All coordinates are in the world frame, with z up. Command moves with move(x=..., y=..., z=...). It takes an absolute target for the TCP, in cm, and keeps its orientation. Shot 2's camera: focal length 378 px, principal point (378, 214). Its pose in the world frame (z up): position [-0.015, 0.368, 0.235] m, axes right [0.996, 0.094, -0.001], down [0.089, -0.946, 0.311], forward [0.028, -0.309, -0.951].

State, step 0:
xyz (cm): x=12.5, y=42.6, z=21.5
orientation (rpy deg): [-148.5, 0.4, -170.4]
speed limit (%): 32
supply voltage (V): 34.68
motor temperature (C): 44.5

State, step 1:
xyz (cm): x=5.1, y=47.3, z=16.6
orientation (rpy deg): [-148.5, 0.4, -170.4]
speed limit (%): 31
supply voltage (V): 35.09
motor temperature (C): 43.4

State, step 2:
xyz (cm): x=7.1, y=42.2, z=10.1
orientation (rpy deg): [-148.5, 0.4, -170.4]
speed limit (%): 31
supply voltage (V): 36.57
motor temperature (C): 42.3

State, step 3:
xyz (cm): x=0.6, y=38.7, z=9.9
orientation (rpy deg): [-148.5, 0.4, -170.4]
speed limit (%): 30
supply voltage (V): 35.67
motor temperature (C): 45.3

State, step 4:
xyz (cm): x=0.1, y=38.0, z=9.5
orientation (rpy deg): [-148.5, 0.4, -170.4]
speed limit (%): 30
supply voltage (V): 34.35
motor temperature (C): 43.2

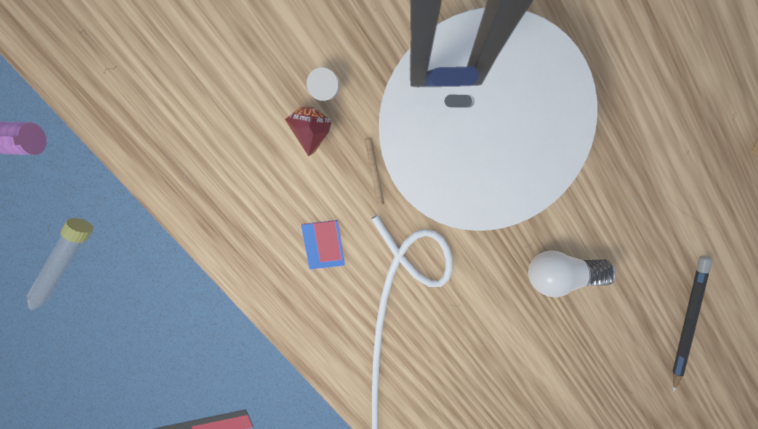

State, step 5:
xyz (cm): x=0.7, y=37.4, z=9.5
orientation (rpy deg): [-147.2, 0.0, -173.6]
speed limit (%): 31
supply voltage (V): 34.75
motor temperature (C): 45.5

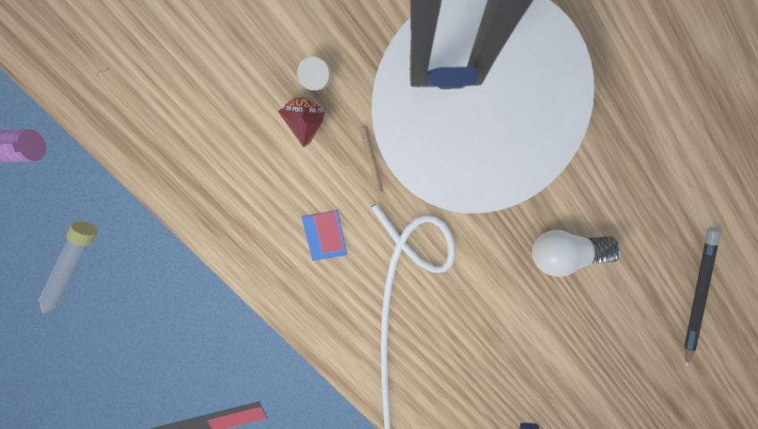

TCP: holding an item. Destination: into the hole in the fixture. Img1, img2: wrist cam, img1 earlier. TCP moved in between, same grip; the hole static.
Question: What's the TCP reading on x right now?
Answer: 0.7
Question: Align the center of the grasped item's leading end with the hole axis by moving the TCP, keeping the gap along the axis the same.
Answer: move(x=2.1, y=37.5, z=9.5)
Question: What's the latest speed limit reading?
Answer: 31%
